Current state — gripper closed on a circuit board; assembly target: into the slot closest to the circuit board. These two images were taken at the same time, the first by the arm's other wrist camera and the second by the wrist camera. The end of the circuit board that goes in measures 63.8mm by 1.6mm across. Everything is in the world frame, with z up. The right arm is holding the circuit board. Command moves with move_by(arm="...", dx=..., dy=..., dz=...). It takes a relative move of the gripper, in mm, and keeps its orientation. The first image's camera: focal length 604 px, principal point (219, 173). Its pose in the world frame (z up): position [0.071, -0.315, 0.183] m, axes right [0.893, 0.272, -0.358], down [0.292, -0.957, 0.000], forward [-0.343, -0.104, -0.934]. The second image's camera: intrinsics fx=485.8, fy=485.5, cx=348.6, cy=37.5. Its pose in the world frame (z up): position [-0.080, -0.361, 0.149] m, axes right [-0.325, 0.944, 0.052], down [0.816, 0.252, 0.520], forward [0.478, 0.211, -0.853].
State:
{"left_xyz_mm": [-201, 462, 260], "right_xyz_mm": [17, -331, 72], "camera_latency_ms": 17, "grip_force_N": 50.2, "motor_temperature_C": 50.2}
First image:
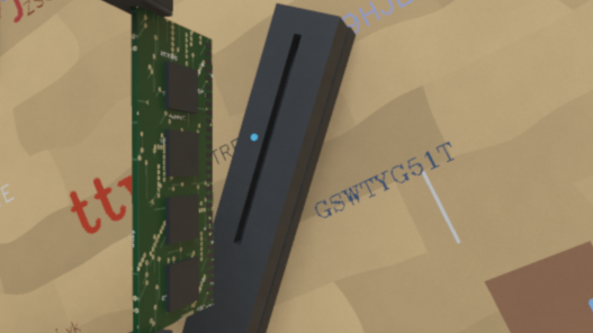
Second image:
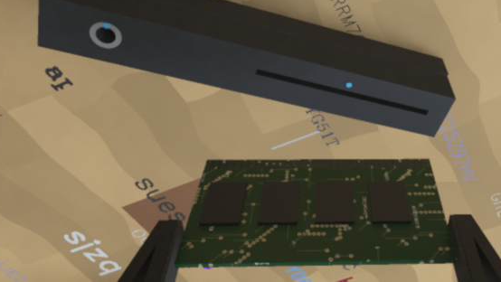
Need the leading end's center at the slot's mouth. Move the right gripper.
move_by(arm="right", dx=1, dy=10, dz=-36)

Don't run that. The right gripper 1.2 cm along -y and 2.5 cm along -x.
move_by(arm="right", dx=-25, dy=-12, dz=0)
